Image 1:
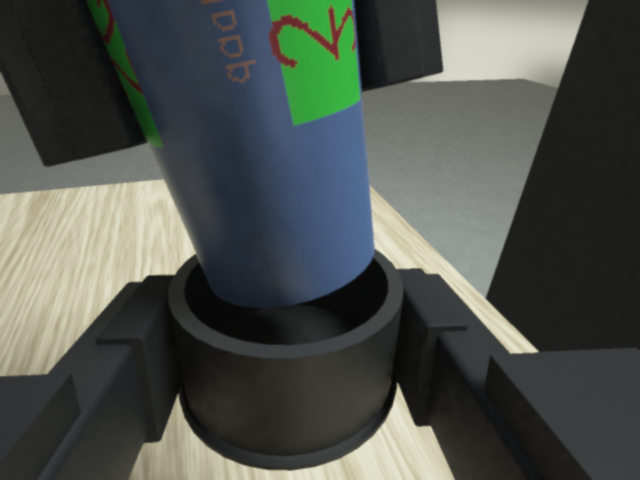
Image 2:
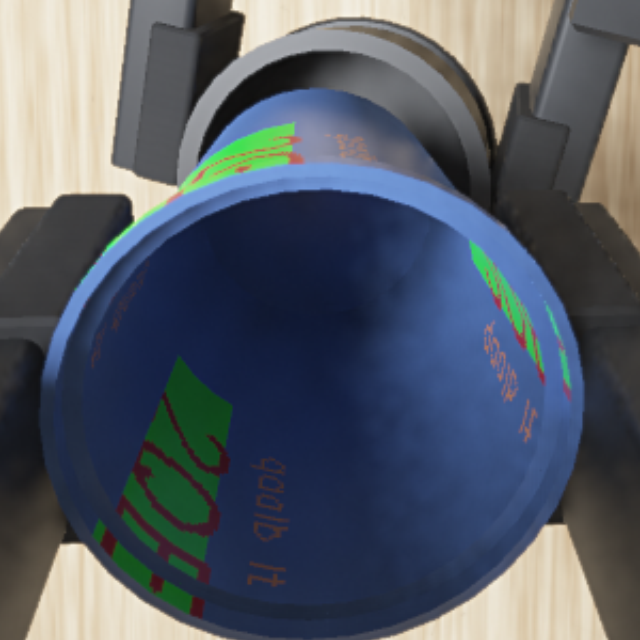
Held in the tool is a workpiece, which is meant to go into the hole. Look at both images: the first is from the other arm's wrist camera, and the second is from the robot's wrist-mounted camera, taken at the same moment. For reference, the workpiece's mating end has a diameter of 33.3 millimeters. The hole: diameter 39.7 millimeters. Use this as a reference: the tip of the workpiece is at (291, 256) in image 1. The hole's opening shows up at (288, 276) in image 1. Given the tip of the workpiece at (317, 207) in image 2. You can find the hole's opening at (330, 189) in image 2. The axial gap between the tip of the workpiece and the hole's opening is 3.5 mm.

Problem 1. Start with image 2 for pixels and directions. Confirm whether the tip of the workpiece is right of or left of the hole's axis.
left

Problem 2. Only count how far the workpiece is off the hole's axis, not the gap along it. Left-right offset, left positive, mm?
1.2 mm

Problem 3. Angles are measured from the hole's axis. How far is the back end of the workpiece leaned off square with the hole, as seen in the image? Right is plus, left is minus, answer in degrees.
11°

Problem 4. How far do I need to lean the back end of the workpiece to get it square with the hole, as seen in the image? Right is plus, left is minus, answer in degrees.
-11°

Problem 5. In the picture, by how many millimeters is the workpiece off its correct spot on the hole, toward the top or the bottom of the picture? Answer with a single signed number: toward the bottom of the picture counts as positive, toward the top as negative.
+1.7 mm

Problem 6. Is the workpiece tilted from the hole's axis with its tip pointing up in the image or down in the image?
up

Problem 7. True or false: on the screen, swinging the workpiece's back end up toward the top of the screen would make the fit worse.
False
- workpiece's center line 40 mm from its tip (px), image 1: (236, 33)
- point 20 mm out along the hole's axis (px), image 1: (286, 180)
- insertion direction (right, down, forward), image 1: [-0.02, 0.89, 0.46]
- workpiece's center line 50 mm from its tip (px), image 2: (318, 394)
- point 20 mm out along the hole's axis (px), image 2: (300, 226)
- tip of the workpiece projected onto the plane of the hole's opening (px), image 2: (322, 201)
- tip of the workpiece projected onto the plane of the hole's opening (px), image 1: (291, 271)
